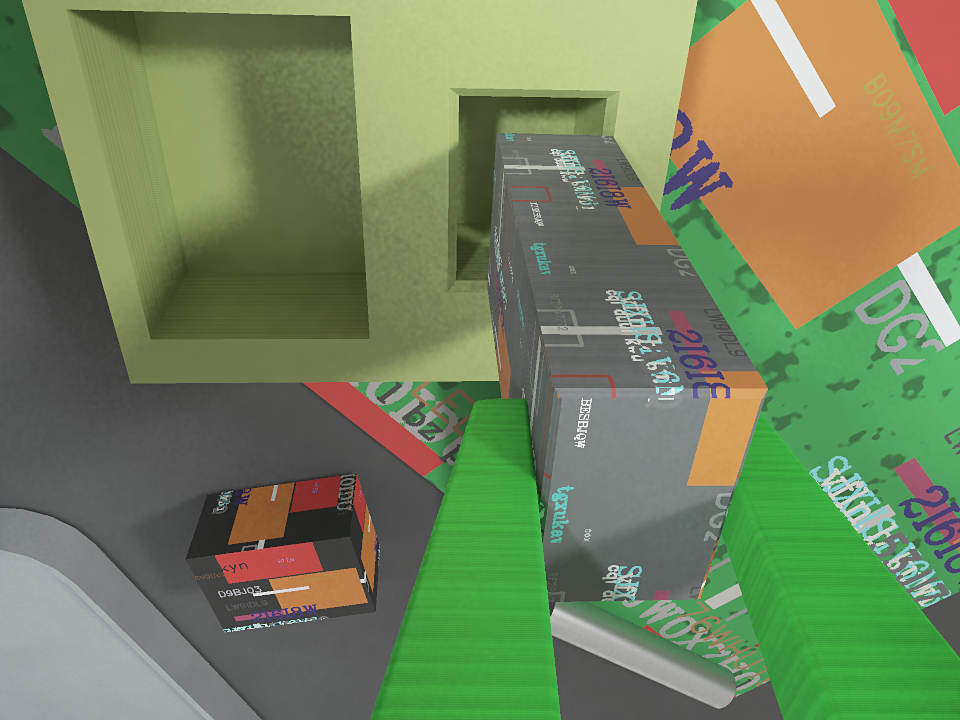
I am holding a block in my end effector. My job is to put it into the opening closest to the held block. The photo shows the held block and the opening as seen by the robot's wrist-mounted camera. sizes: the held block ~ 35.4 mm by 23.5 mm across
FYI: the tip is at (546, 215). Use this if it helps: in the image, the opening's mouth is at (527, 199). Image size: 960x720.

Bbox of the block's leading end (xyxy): [490, 135, 607, 285]
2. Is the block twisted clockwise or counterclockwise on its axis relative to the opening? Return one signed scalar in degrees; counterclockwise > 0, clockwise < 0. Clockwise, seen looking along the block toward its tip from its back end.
-0.8
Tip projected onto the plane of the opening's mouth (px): (544, 210)
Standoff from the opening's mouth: 2 mm
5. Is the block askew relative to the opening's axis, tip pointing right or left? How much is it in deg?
0.0°
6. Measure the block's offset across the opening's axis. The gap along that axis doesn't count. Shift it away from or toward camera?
Toward
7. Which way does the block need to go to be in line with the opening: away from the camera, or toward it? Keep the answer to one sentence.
It needs to go toward the camera.
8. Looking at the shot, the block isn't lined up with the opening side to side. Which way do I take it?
Left
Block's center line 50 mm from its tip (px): (585, 343)
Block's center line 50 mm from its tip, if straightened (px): (585, 343)
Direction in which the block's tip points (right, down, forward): [-0.06, -0.57, 0.82]
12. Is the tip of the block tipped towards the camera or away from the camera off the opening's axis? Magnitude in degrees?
0.0°
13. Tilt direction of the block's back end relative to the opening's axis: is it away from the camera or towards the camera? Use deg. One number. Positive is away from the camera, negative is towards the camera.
0.0
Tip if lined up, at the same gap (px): (528, 203)
